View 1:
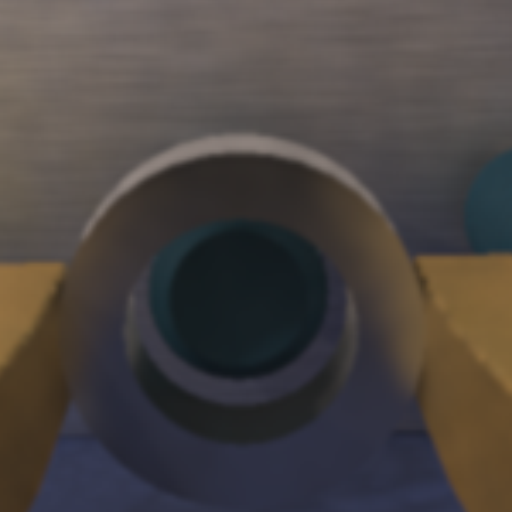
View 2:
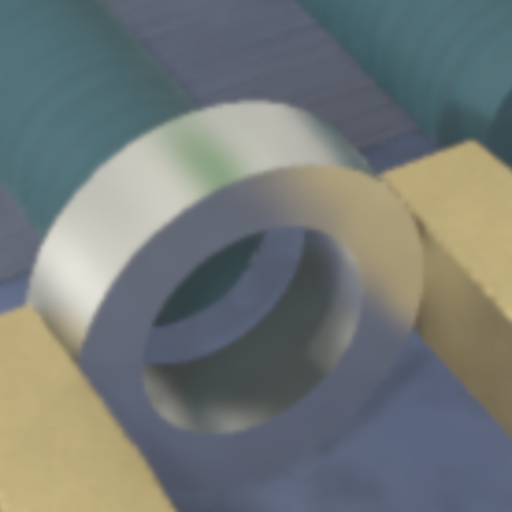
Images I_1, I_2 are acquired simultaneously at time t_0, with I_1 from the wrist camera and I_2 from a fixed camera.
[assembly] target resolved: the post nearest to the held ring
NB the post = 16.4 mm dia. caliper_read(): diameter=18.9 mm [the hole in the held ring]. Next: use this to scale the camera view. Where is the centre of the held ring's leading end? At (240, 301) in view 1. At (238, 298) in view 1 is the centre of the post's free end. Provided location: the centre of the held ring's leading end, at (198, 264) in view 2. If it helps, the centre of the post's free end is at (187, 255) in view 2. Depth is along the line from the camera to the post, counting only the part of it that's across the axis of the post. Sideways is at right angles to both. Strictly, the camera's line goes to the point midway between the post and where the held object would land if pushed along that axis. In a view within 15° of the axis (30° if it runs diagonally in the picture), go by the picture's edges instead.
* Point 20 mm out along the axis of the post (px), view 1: (238, 373)
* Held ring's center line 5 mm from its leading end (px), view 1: (240, 318)
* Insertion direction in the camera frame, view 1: [0.03, -0.11, 0.99]
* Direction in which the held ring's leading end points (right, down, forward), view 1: [0.03, -0.11, 0.99]
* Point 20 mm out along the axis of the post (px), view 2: (310, 406)
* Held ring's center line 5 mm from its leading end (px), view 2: (228, 300)
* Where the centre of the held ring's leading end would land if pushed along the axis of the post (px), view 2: (189, 252)
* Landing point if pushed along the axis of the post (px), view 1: (240, 296)

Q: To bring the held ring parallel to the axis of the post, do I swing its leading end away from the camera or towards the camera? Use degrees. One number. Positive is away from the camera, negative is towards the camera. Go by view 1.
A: 0

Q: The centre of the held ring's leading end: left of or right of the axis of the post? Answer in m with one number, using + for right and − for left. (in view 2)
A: 0.0003
